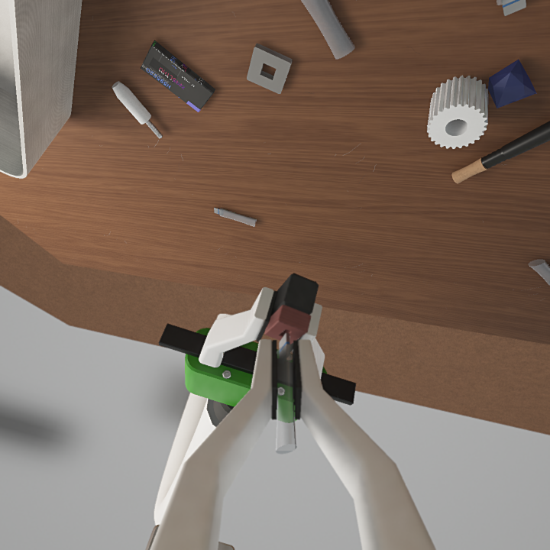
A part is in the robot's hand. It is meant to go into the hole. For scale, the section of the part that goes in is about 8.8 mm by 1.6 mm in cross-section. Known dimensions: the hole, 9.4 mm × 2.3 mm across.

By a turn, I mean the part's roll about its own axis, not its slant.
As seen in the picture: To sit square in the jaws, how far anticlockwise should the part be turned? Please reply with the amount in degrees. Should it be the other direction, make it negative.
18.1
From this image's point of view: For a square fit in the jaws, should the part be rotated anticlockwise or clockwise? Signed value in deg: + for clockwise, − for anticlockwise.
-18.1
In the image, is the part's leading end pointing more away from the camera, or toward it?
Away
